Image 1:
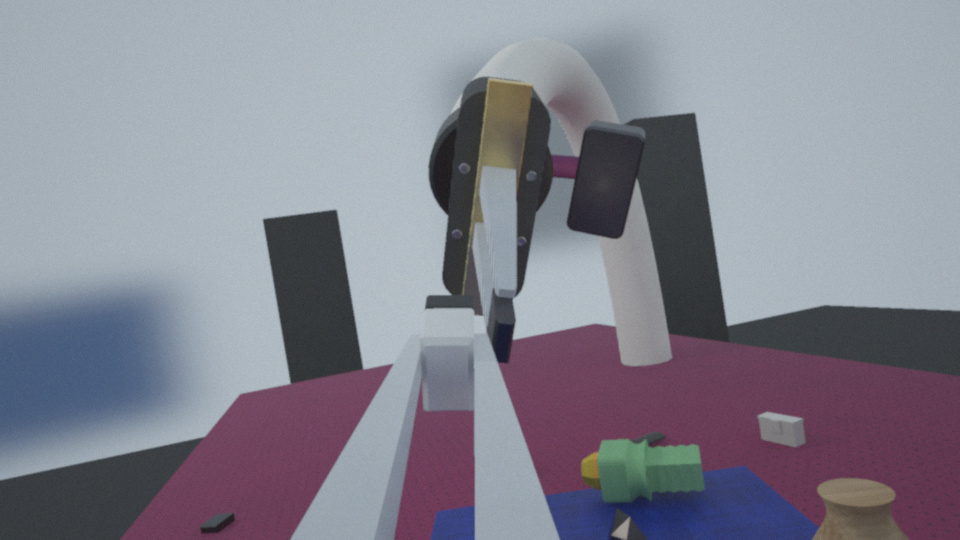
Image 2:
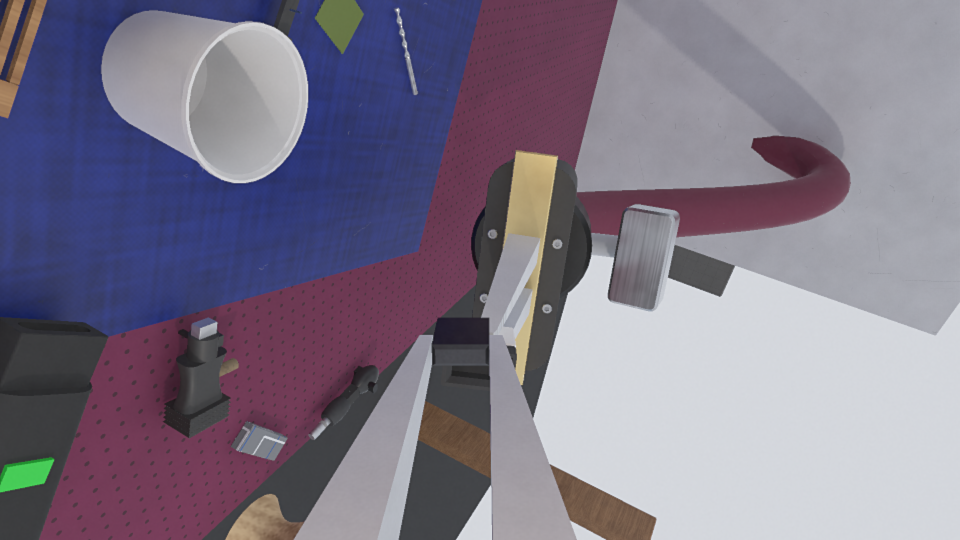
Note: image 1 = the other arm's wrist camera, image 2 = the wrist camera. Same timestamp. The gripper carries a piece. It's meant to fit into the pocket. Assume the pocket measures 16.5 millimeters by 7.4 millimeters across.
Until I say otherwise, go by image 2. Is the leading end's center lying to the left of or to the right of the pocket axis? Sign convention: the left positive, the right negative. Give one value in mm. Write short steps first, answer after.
Leading end at (463, 325), pocket at (478, 370)
Gap along the axis ≈ 2.7 mm
Pushed straight in, it lands at (463, 322)
Its miss has a component of 17.7 px to the left
Scale that way ≈ 3.29 px/mm
Offset = 17.7 / 3.29 = 5.4 mm
So: 5.4

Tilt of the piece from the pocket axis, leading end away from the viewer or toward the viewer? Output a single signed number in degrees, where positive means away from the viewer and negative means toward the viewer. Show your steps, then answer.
If it were straight, the piece would be seen about 21° from end-on
It's seen about 22° from end-on
Its rear end leans 22 - 21 = 1° away from the viewer, so its leading end points toward the viewer
So: -1

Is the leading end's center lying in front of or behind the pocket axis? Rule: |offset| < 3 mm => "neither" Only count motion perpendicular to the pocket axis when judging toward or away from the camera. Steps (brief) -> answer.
Image 2: leading end at (463, 325), pocket at (478, 370)
Image 1: leading end at (502, 343), pocket at (450, 329)
Let g be the gap along the axis, d the offset away from image 2's camera, and s the offset to the right in image 2
s ≈ -5.4 mm
In image 2 it looks -12.8 mm out along the axis: 0.43 g + 0.9 d + 0.03 s = -12.8
In image 1 it looks -3.0 mm out along the axis: 0.51 g - 0.02 d + 0.86 s = -3.0
Solving: g = 2.6 mm, d = -15.3 mm
So: in front

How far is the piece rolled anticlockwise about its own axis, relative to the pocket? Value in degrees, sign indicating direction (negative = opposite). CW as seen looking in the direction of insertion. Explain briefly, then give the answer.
Across its leading end, its midline runs from (441, 325) to (485, 325)
Matched to the pocket, that would run from (441, 323) to (485, 328)
So it's rolled about 7° anticlockwise
So: 7
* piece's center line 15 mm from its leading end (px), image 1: (499, 318)
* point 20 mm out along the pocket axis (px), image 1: (452, 297)
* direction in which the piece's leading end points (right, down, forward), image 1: [0.03, 0.42, -0.91]
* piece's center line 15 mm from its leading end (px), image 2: (461, 346)
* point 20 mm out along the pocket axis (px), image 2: (477, 401)
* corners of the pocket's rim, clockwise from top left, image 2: (453, 356), (506, 362), (503, 384), (450, 378)
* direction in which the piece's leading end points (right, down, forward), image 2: [0.01, -0.29, 0.96]
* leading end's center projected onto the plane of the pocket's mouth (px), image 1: (502, 347)
